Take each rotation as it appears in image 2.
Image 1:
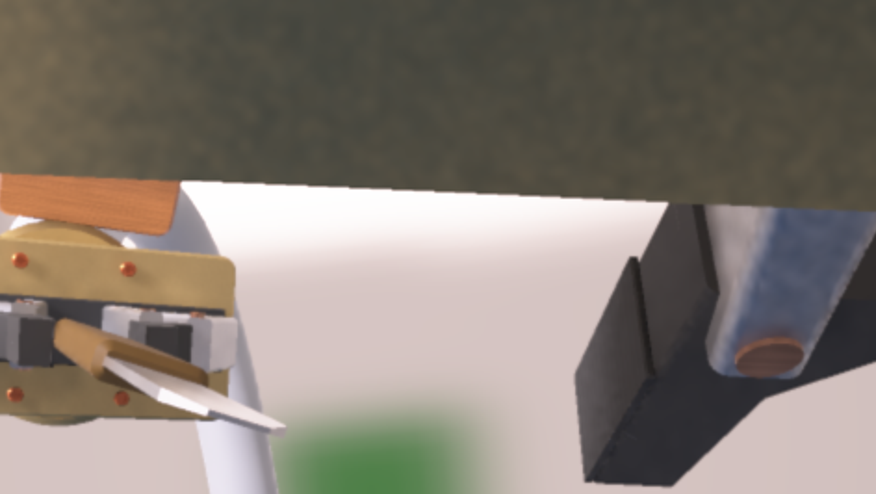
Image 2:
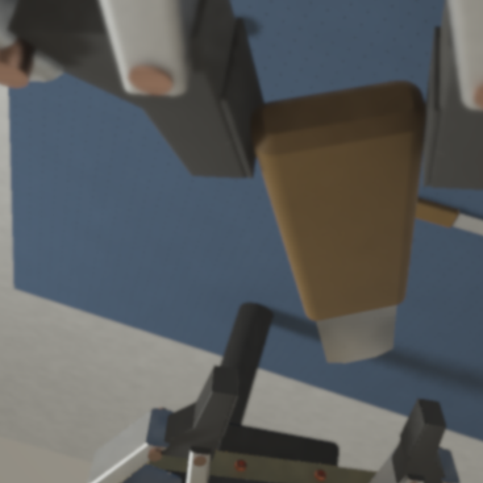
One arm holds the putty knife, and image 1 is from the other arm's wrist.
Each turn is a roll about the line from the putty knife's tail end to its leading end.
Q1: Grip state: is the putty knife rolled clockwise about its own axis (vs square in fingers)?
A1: No
